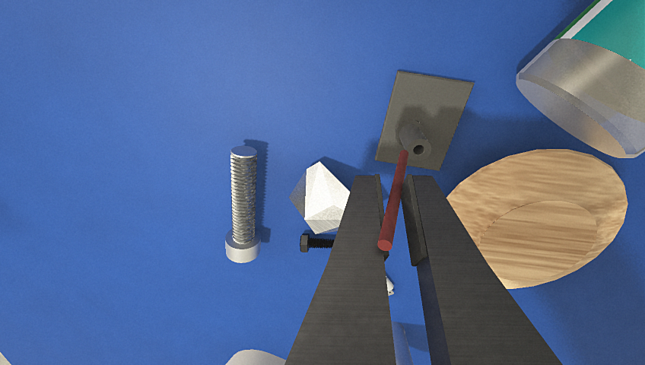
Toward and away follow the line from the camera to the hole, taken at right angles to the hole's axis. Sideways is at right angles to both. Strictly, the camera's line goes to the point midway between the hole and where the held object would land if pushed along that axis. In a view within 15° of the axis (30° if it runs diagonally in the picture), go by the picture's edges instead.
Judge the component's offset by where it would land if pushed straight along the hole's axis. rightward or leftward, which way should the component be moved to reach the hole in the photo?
rightward

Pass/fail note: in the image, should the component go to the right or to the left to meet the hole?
To the right

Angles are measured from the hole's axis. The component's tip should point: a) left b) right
a

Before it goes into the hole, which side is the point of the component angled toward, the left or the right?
It's angled toward the right.

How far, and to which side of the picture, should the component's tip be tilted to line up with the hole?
13° to the left
